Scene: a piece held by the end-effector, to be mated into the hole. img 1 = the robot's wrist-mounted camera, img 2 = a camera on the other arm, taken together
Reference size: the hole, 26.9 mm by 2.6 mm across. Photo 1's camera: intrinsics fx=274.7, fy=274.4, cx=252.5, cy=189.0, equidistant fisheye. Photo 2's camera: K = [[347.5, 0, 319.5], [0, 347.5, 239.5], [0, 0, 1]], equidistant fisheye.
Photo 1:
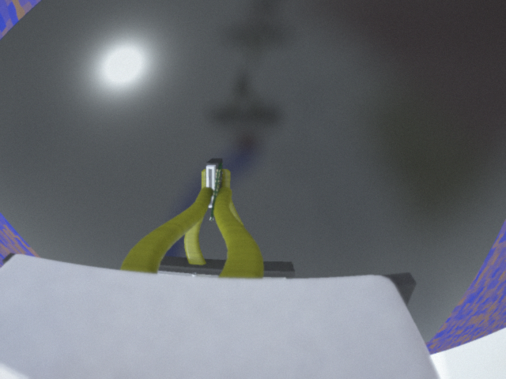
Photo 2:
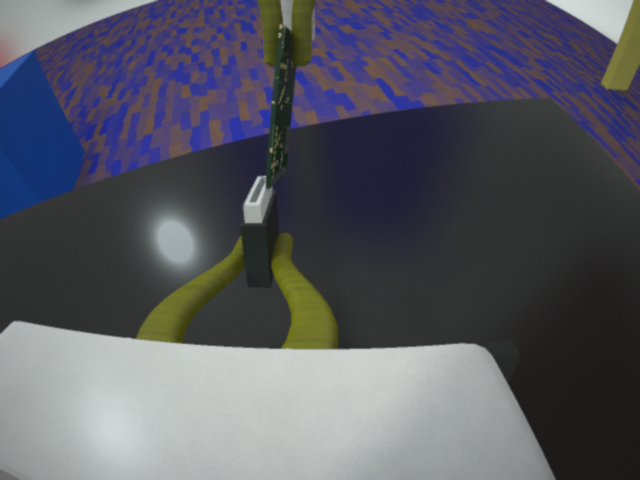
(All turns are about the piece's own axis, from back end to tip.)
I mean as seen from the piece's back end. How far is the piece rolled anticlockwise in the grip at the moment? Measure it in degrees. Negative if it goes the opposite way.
-8.9
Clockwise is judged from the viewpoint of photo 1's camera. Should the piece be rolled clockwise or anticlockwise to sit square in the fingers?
Anticlockwise
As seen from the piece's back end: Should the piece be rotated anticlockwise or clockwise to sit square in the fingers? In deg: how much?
Anticlockwise, 8.9°
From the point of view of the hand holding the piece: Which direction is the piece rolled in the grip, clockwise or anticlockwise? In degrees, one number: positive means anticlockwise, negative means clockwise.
-8.9
